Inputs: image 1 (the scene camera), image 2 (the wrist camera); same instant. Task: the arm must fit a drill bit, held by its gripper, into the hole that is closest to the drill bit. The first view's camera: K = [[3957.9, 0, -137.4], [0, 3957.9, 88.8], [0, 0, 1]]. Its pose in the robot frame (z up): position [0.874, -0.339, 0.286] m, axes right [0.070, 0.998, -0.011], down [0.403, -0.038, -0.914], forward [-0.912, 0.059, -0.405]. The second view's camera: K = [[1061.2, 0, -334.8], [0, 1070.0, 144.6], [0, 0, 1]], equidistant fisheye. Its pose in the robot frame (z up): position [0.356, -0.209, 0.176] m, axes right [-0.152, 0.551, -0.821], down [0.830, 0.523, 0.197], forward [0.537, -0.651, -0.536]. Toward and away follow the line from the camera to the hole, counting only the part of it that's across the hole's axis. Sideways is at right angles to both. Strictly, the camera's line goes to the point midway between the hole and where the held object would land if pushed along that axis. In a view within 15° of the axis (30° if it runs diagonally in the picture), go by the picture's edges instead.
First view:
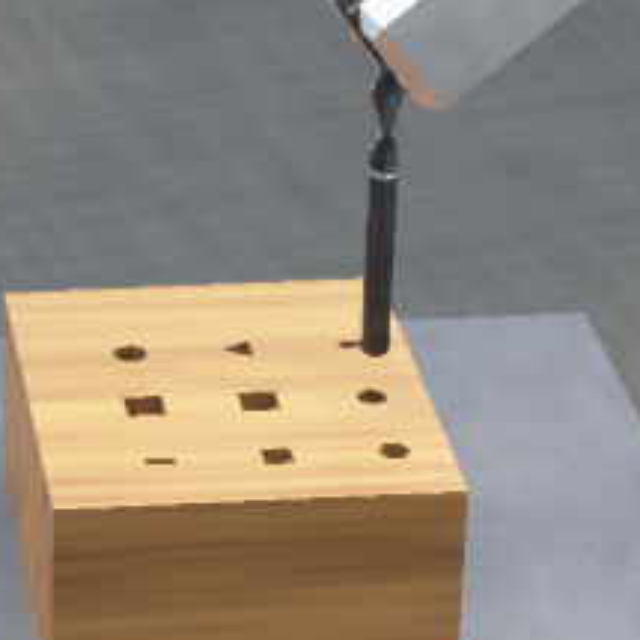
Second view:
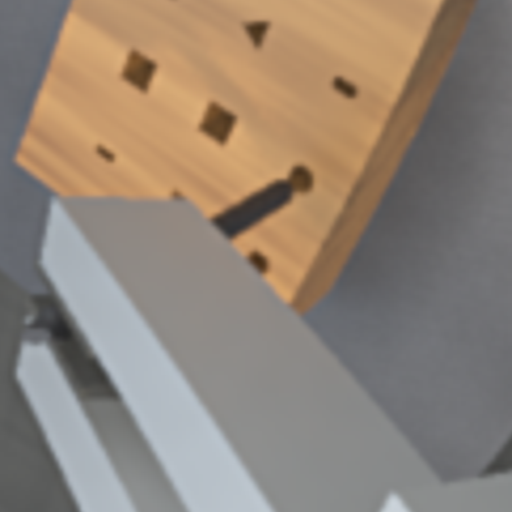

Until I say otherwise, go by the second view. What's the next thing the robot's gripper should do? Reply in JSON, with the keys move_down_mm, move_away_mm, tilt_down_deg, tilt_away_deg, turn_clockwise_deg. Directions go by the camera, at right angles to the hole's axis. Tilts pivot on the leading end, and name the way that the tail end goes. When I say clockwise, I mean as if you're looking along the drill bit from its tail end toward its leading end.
{"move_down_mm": 0.0, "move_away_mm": 0.0, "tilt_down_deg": 0, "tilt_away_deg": 0, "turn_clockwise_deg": 0}
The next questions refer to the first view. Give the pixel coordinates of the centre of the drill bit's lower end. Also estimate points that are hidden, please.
(374, 351)
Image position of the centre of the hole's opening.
(372, 396)
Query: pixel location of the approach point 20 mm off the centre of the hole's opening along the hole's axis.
(378, 261)
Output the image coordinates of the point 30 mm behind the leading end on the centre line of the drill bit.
(384, 145)
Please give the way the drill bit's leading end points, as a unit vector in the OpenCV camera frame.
[0.01, 0.91, 0.40]
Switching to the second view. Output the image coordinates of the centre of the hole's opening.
(300, 180)
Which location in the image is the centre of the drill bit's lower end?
(282, 191)
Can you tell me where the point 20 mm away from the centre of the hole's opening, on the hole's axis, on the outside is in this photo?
(242, 216)
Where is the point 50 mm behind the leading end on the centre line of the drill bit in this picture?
(86, 308)
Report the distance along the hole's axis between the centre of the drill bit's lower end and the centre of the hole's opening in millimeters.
6.6 mm
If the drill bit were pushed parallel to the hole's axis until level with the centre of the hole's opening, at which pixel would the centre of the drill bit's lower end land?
(300, 180)
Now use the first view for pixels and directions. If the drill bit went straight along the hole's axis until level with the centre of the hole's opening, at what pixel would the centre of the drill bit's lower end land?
(372, 396)
